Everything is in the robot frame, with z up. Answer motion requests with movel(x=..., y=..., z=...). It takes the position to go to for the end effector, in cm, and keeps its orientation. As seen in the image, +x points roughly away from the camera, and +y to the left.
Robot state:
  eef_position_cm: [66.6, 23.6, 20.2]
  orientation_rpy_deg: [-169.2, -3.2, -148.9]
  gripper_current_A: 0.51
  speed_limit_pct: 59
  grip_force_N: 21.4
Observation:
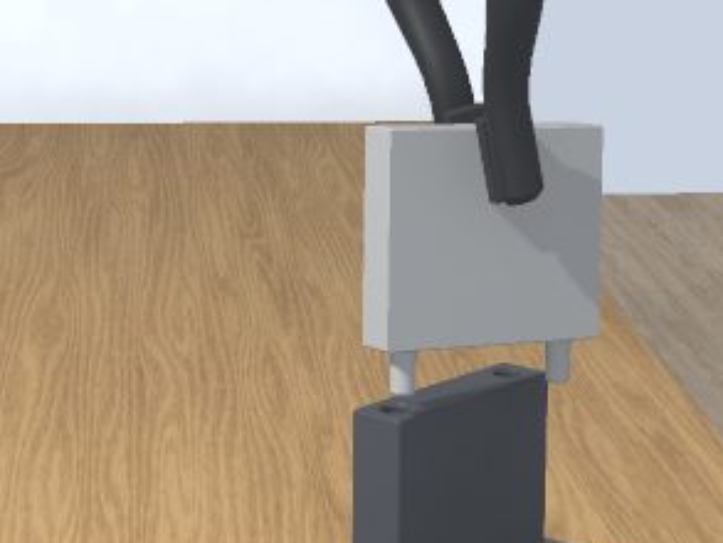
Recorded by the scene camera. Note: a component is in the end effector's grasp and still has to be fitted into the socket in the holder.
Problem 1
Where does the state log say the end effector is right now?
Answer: [66.6, 23.6, 20.2]
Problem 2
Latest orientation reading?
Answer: [-169.2, -3.2, -148.9]
